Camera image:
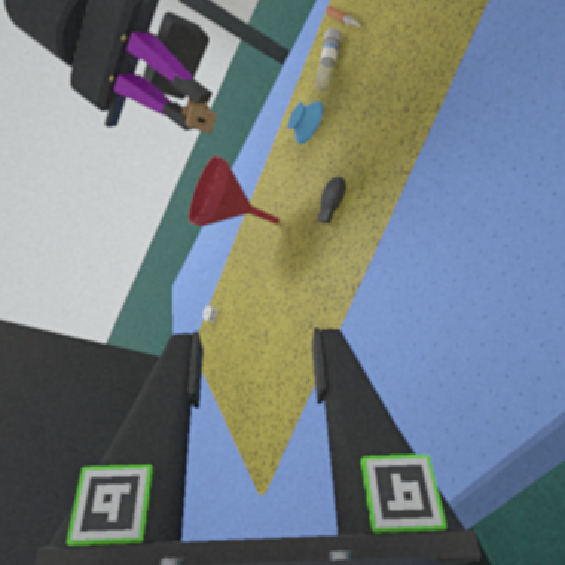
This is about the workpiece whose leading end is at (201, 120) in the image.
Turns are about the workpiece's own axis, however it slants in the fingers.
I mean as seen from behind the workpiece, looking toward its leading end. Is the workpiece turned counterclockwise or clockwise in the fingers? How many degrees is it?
Clockwise, 8°
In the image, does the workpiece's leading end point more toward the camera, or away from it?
Toward
